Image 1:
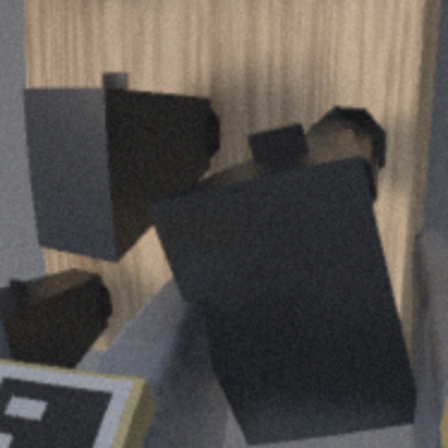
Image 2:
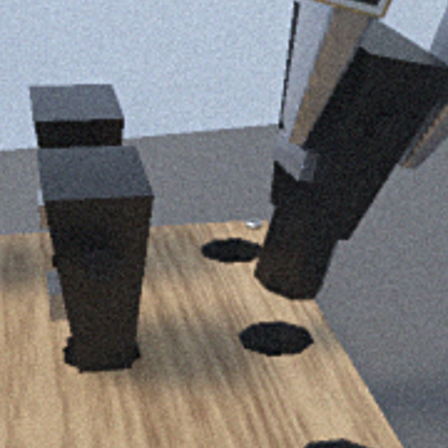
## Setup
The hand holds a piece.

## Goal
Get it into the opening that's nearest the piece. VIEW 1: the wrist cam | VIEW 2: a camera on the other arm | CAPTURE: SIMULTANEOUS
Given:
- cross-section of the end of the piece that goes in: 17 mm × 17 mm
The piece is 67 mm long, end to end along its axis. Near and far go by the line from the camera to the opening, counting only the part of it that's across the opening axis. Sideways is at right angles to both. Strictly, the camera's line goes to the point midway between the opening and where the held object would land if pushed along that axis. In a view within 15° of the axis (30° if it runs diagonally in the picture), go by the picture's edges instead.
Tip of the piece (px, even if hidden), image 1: [337, 156]
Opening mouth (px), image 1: [348, 145]
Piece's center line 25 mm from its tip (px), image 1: [326, 196]
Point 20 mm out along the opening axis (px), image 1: [319, 162]
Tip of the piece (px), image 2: [286, 284]
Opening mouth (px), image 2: [275, 338]
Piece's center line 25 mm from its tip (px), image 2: [316, 197]
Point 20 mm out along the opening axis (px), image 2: [278, 269]
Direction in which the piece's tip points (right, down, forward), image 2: [-0.30, 0.84, 0.45]
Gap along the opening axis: 15.3 mm
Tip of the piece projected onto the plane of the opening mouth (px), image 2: [284, 336]
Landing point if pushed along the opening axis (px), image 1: [358, 144]

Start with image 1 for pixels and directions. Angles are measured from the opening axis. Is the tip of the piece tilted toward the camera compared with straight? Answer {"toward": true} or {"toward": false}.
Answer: {"toward": false}

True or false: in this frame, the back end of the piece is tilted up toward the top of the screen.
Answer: False

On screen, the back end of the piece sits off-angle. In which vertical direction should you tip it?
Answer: Up

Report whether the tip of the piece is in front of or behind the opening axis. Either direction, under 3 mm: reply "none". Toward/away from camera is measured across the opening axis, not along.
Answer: none

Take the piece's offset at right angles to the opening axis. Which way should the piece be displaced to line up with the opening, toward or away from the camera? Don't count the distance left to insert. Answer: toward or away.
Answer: away

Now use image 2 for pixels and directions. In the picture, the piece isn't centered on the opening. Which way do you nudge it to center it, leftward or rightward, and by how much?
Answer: Leftward, 2.3 mm

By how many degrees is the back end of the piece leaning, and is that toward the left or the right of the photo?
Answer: 15°, toward the right.

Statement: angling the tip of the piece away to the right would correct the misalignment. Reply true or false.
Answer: true
